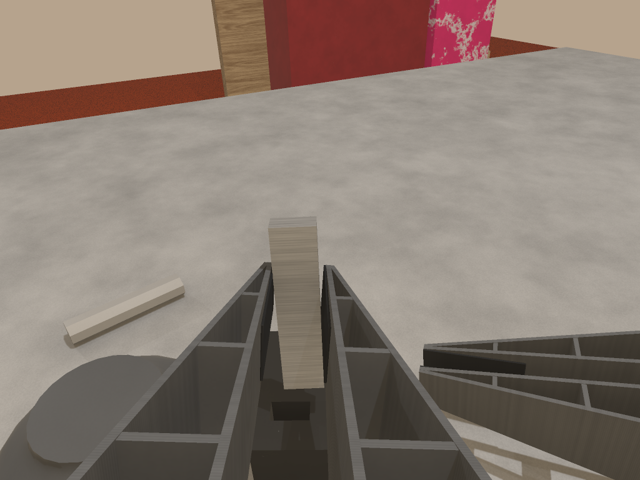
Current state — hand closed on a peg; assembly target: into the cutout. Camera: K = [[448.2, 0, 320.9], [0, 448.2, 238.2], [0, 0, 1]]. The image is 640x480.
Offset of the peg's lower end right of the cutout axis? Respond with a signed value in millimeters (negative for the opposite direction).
6.4
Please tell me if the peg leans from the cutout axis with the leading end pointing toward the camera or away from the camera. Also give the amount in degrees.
7° toward
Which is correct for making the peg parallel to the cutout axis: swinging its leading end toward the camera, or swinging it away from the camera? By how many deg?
7° away
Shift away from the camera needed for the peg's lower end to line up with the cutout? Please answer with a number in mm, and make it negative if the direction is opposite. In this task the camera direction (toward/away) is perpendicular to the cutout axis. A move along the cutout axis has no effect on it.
-1.6
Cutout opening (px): (290, 410)
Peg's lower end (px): (304, 380)
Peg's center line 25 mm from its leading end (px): (300, 326)
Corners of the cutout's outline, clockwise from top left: (271, 401), (310, 401), (309, 420), (268, 420)
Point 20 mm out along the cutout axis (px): (286, 375)
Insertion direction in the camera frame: [0.03, 0.85, 0.53]
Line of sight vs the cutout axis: 37°
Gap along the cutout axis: 14.3 mm
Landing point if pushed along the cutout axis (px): (306, 405)
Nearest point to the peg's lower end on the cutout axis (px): (287, 386)
